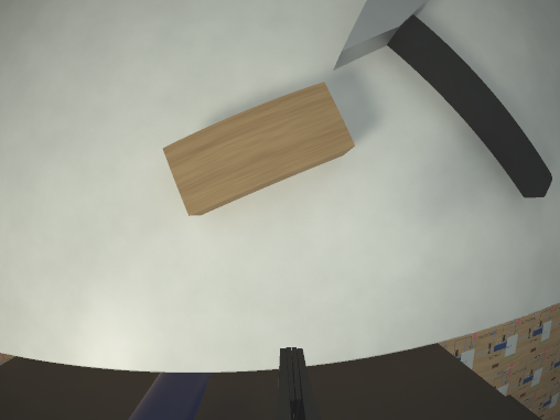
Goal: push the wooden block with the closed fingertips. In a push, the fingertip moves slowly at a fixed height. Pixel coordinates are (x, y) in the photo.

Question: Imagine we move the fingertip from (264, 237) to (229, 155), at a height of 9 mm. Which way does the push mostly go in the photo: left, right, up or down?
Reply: up

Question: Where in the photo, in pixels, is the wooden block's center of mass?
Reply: (258, 149)

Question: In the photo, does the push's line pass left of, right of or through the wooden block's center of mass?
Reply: Left of it

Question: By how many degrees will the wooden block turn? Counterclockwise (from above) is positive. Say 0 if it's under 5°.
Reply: -32
